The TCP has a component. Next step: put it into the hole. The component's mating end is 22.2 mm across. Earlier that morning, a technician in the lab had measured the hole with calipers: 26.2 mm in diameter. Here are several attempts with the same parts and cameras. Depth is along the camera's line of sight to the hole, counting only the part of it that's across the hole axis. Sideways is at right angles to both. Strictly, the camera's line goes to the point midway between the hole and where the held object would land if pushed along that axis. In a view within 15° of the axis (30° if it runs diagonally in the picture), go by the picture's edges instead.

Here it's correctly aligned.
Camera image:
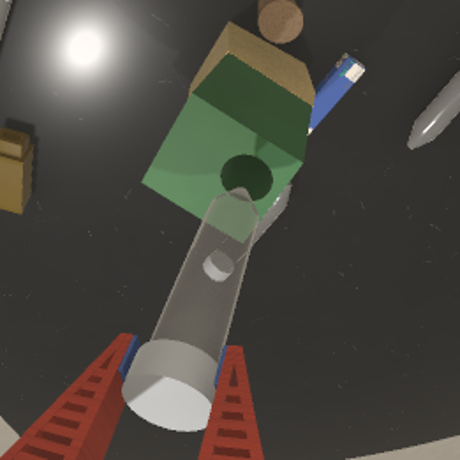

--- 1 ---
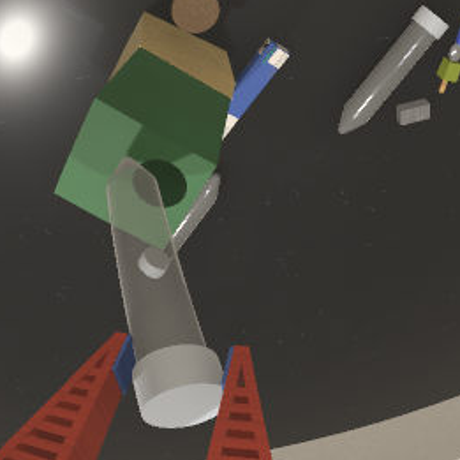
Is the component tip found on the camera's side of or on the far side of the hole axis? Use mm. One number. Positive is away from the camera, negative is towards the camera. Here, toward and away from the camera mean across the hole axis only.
-5.8
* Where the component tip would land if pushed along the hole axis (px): (129, 158)
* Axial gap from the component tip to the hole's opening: 3.2 mm

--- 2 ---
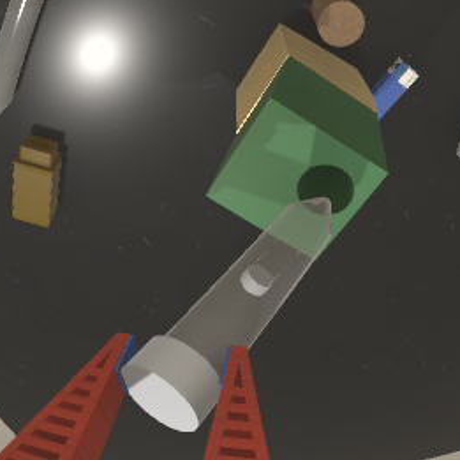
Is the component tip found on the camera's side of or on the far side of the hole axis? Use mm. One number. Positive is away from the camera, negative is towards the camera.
3.3
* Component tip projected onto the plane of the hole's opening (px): (325, 196)
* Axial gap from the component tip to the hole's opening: 5.1 mm

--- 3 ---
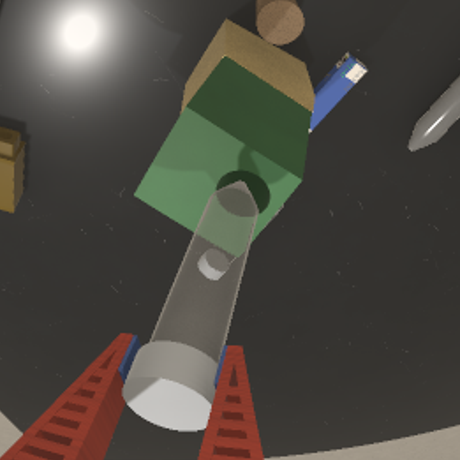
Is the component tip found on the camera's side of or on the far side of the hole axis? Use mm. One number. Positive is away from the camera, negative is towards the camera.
-5.1
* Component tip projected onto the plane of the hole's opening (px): (241, 184)
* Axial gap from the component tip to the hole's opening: 1.5 mm

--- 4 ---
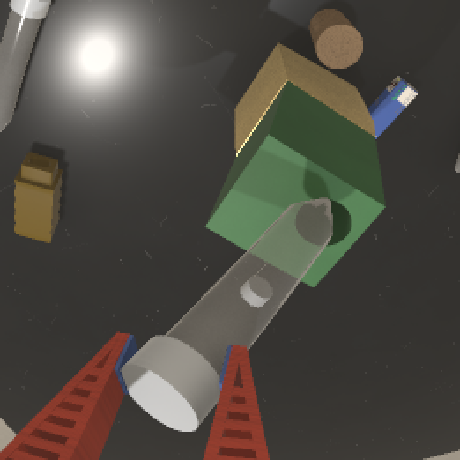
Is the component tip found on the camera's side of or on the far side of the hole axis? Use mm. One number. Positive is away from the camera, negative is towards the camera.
-11.3
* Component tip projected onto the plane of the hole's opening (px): (325, 202)
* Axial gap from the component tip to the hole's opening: 1.1 mm

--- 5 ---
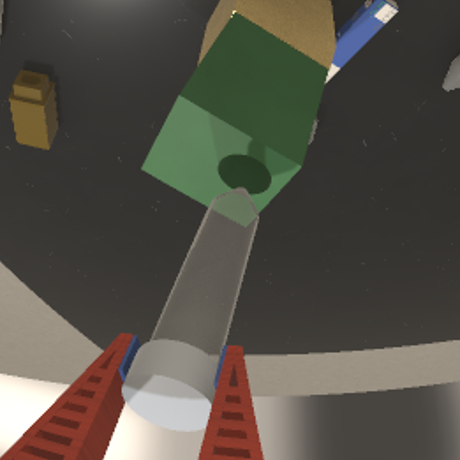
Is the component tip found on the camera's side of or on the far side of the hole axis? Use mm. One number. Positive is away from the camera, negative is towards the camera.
5.0
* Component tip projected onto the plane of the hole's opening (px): (245, 182)
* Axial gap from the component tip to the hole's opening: 6.4 mm

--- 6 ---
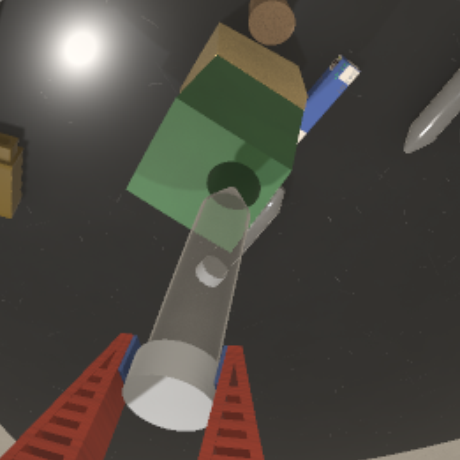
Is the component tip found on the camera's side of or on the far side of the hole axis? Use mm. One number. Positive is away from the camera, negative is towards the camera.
0.9
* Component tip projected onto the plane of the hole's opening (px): (233, 188)
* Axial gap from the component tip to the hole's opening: 3.9 mm
